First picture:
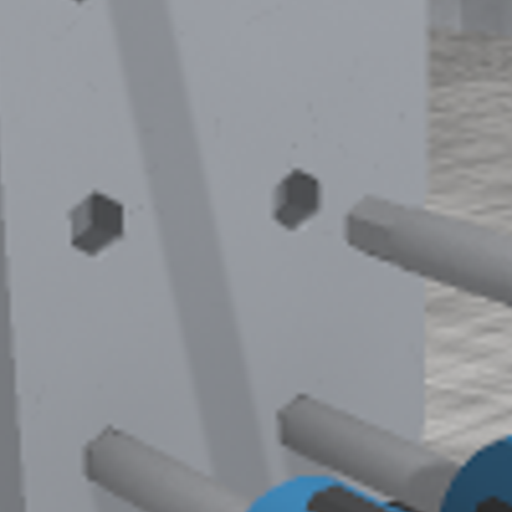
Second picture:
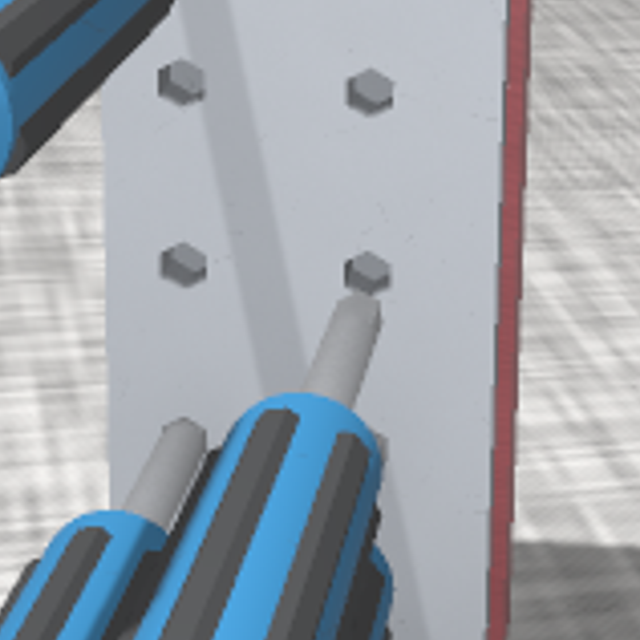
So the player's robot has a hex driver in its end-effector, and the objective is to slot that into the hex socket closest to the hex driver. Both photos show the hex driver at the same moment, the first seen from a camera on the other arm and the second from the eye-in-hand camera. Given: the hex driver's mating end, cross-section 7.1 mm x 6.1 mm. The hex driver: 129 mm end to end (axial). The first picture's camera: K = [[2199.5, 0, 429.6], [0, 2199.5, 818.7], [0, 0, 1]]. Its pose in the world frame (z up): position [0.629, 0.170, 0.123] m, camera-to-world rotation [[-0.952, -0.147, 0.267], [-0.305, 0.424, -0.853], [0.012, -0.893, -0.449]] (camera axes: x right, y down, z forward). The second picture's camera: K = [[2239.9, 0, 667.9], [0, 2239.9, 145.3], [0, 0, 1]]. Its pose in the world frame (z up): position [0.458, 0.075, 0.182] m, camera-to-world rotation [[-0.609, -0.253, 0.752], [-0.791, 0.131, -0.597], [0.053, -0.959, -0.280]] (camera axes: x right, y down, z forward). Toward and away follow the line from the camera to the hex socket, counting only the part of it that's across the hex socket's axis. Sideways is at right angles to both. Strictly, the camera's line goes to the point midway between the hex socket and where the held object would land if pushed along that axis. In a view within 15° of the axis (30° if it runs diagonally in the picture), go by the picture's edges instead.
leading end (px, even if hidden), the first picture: (366, 224)
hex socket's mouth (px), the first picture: (297, 201)
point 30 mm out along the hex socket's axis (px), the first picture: (439, 247)
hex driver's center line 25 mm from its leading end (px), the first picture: (493, 265)
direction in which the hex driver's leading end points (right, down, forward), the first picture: [-0.57, -0.38, 0.73]
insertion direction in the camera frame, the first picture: [-0.57, -0.38, 0.73]
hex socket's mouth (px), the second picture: (367, 275)
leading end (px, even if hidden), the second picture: (360, 312)
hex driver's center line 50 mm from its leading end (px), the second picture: (304, 459)
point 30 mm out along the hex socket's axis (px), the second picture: (338, 351)
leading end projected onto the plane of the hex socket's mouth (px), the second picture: (372, 278)
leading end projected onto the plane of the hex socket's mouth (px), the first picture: (303, 203)
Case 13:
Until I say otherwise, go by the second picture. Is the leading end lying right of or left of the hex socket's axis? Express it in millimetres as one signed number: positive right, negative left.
0.9
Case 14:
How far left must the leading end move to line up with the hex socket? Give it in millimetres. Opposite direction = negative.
0.9
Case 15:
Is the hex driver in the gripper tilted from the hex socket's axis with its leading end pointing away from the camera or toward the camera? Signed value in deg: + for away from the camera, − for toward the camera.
0
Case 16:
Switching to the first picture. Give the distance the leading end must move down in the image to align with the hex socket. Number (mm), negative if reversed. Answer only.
-0.1
